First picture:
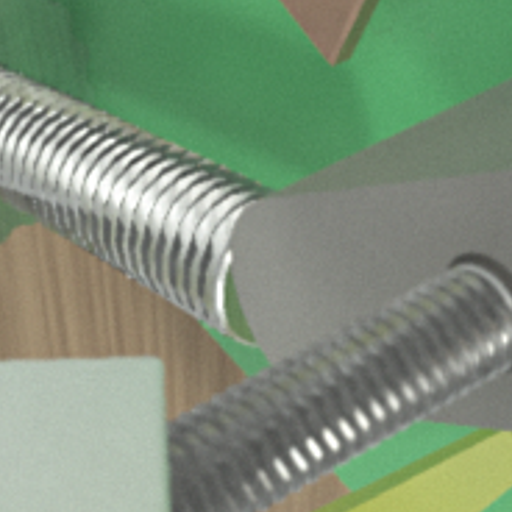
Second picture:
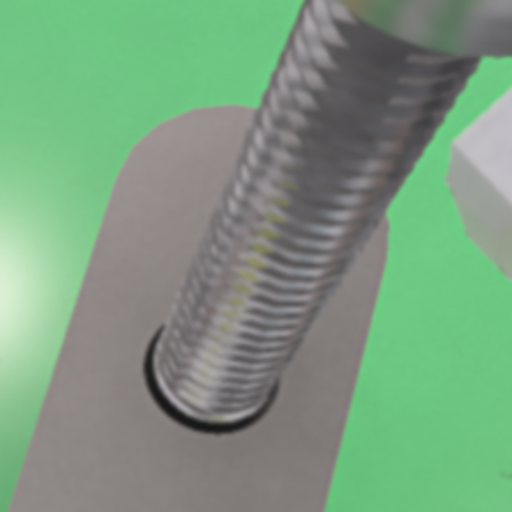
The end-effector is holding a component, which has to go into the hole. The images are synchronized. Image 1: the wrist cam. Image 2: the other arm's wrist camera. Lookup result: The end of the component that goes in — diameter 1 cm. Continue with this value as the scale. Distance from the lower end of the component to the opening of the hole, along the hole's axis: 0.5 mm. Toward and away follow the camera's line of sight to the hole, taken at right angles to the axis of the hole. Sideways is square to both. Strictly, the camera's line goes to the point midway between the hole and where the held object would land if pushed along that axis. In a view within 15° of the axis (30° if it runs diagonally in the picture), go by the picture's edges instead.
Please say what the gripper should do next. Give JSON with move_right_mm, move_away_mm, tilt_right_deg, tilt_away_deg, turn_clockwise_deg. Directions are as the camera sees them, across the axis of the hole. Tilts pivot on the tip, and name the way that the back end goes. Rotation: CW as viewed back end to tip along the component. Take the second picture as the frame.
{"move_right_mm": 0.0, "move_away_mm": 0.0, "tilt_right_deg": 0, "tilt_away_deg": 0, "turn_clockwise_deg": 0}
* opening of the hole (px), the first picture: [488, 313]
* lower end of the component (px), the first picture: [484, 315]
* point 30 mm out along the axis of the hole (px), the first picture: [207, 470]
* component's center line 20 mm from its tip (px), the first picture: [302, 417]
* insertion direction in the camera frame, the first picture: [0.81, -0.46, 0.36]
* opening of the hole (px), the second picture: [211, 371]
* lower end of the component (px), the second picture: [213, 368]
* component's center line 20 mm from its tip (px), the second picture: [286, 229]
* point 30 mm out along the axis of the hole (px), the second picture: [333, 140]
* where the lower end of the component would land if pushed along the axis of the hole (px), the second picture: [211, 371]
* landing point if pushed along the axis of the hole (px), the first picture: [488, 313]
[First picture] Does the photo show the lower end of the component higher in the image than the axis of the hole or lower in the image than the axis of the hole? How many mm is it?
0.0 mm
